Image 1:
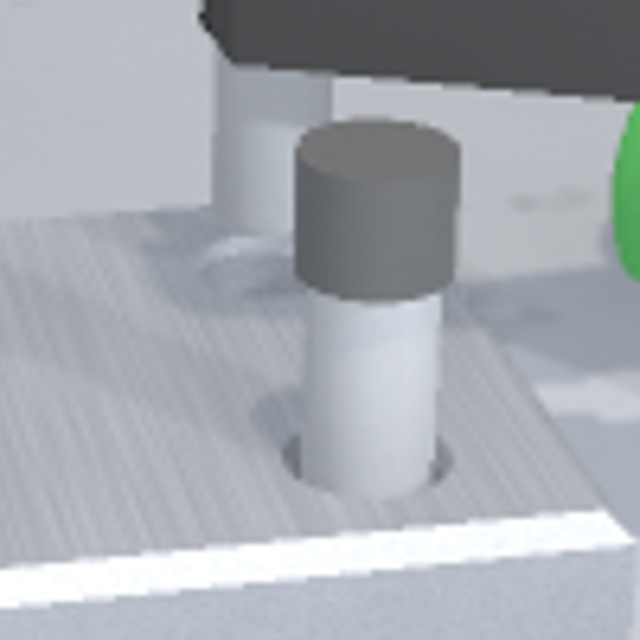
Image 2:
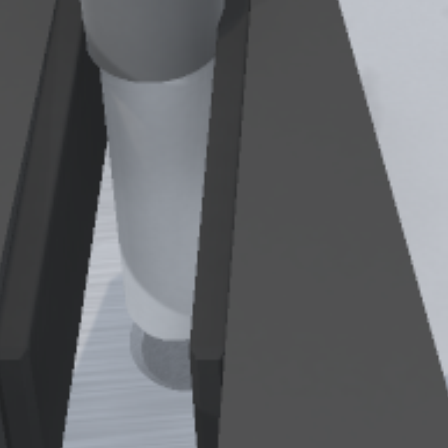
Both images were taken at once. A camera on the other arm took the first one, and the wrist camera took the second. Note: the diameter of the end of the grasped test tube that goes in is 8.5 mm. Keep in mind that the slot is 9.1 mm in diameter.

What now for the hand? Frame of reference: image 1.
Shift the grasped test tube 1.2 mm away from the camera. Then push it straight in.
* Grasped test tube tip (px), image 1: (270, 214)
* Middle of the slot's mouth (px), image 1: (262, 266)
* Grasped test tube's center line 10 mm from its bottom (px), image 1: (274, 84)
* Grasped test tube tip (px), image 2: (177, 302)
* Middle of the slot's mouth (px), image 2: (195, 336)
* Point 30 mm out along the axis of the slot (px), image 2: (176, 73)
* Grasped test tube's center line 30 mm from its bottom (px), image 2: (155, 32)
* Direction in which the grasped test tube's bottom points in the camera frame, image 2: [0.00, 0.82, 0.57]
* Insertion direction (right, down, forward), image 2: [0.00, 0.83, 0.56]
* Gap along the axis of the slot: 4.7 mm
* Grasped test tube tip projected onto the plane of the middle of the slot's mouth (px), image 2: (180, 339)
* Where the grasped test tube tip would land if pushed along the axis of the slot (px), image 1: (268, 273)
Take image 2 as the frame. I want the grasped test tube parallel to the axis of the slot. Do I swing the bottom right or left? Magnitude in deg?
0°
